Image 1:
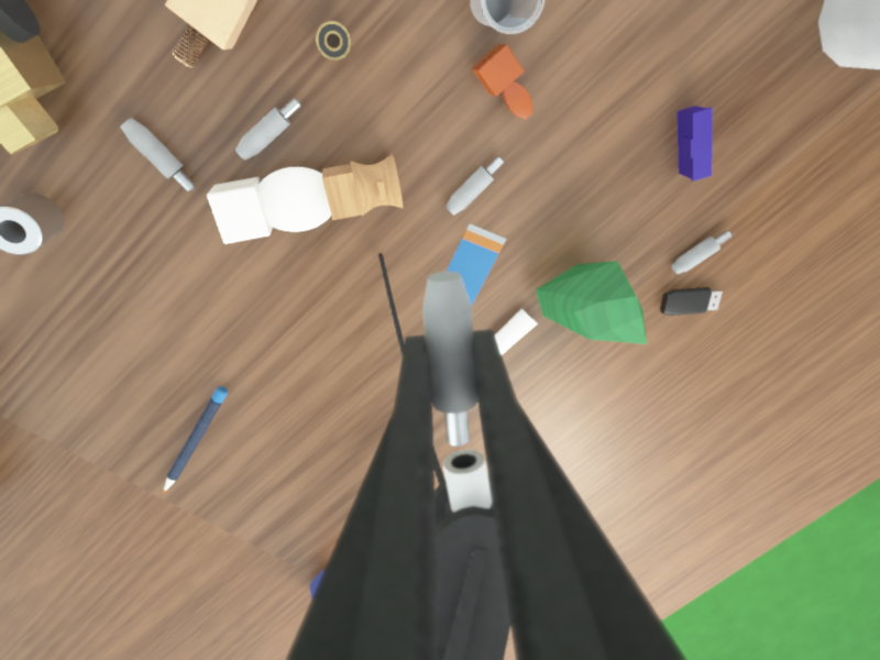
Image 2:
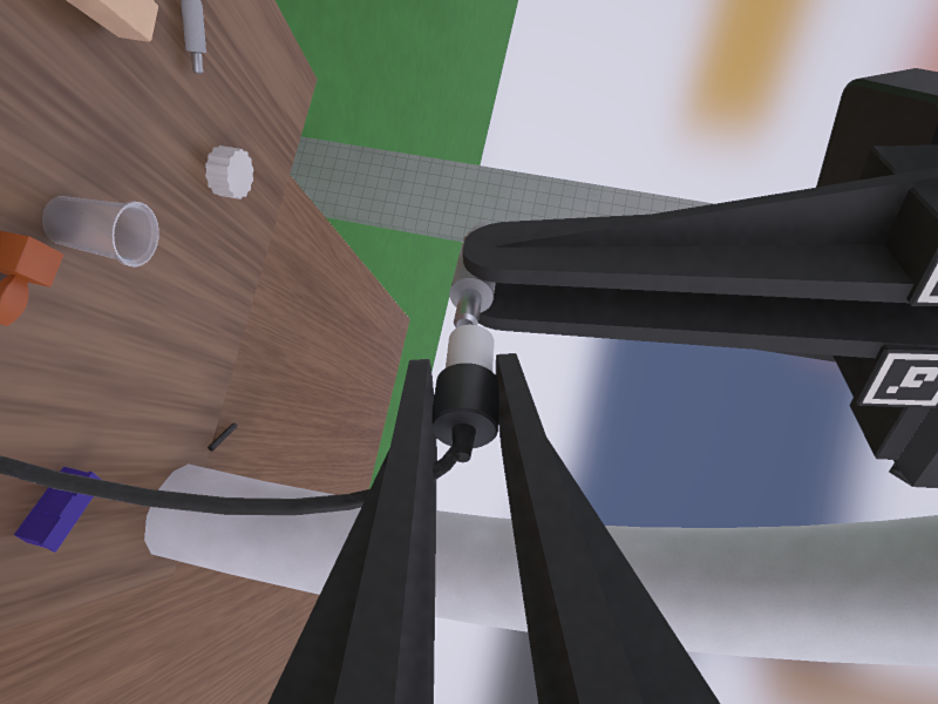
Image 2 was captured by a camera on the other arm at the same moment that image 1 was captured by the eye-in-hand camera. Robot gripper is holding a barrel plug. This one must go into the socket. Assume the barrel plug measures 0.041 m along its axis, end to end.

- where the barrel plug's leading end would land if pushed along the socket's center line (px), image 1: (461,457)
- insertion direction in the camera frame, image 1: [0.16, 0.92, 0.35]
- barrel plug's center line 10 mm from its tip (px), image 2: (470,298)
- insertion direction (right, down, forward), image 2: [-0.06, 0.73, -0.68]
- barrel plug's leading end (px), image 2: (465,325)
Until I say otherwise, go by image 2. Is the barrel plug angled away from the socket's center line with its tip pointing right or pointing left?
left
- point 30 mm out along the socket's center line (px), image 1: (442,344)
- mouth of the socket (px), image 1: (463,461)
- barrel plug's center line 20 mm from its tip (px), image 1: (451,366)
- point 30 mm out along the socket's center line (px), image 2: (478,257)
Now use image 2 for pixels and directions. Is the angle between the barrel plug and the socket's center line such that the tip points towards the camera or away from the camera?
towards
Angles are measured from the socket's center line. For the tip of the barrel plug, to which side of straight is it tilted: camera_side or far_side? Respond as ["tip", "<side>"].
["tip", "camera_side"]
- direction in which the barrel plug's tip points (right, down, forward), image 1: [0.08, 0.91, 0.41]
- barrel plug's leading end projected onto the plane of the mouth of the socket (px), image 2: (463,339)
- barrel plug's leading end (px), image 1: (458,441)
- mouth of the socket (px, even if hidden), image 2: (471,341)
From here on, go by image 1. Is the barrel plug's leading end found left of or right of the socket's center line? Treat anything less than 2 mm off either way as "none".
none
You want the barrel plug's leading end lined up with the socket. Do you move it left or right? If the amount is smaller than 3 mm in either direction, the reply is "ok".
ok
